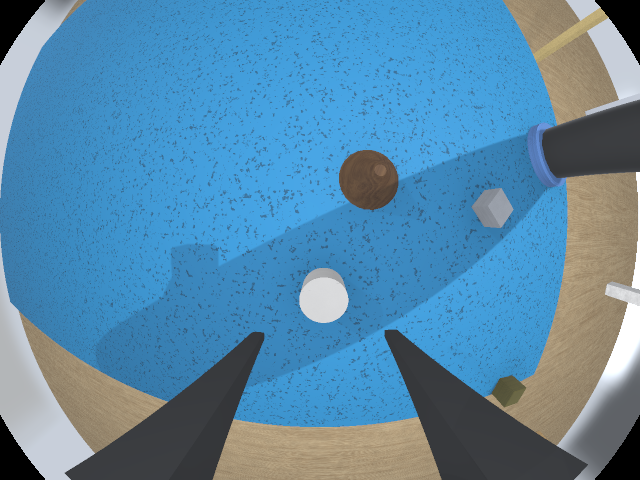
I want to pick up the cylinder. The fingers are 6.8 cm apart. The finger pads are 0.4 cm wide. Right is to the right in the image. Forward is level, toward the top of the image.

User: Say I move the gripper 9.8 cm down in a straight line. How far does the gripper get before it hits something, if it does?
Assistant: About 9.2 cm
